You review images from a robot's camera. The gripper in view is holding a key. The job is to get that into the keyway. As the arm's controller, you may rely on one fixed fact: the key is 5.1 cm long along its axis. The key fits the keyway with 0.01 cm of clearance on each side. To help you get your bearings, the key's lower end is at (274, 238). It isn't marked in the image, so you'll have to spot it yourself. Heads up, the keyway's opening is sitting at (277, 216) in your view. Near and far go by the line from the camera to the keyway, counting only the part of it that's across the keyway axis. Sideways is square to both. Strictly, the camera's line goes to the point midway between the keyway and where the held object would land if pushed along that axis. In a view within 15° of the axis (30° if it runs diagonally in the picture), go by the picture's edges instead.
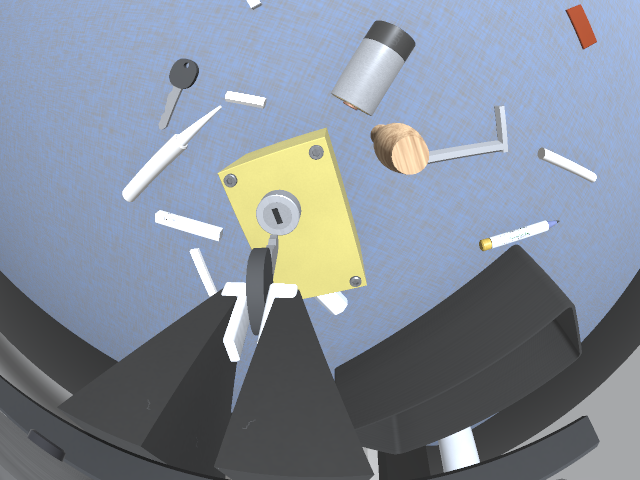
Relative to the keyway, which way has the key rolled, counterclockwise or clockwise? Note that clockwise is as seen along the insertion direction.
clockwise
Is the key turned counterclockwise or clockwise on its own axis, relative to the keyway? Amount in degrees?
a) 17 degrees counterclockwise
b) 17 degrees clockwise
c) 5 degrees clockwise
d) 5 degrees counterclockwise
b
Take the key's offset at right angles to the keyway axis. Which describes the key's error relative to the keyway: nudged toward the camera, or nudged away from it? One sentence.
It's nudged toward the camera.
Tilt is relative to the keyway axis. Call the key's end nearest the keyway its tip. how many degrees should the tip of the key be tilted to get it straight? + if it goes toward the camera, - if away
+13°
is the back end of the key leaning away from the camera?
no
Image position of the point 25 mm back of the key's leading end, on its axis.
(268, 264)
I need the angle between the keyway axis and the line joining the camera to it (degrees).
26
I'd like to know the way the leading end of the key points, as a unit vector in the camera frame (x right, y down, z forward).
[-0.08, -0.30, 0.95]
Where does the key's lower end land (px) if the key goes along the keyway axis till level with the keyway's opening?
(284, 214)
